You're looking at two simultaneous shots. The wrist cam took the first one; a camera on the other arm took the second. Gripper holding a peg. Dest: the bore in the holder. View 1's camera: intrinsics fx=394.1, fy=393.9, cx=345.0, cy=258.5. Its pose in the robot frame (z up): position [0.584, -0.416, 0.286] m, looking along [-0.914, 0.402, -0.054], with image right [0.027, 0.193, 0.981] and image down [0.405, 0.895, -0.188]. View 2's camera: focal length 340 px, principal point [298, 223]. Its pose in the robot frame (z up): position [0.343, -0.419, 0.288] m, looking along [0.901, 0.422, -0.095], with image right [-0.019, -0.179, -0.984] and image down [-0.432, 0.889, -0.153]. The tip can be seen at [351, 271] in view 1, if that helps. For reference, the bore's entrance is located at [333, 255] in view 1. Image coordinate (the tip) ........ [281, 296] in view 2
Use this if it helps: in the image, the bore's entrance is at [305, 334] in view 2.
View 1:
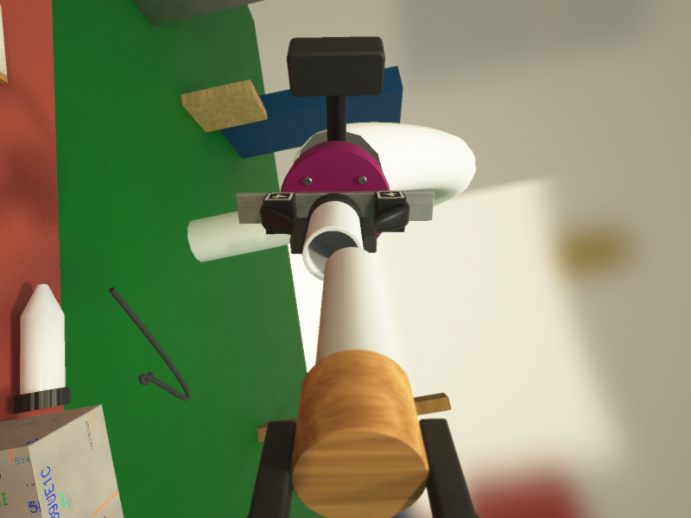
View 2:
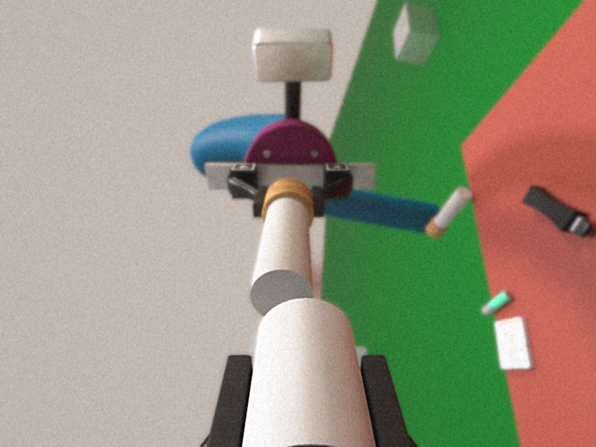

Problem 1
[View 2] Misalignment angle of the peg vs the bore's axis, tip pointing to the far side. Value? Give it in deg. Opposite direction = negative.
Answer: -0.5
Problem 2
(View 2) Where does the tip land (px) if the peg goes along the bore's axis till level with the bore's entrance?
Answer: [279, 333]
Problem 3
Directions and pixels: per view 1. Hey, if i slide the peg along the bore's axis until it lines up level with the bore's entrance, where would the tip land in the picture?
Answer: [350, 254]
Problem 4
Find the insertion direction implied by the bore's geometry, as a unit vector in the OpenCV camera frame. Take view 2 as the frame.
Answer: [0.00, 0.43, -0.90]
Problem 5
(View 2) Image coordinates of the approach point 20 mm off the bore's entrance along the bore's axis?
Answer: [304, 293]
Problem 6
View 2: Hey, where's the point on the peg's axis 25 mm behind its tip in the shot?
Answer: [284, 259]
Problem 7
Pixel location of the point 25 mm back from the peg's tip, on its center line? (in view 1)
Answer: [352, 303]
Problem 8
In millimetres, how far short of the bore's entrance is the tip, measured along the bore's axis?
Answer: 18 mm
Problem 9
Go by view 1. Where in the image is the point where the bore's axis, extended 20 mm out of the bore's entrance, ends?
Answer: [332, 275]
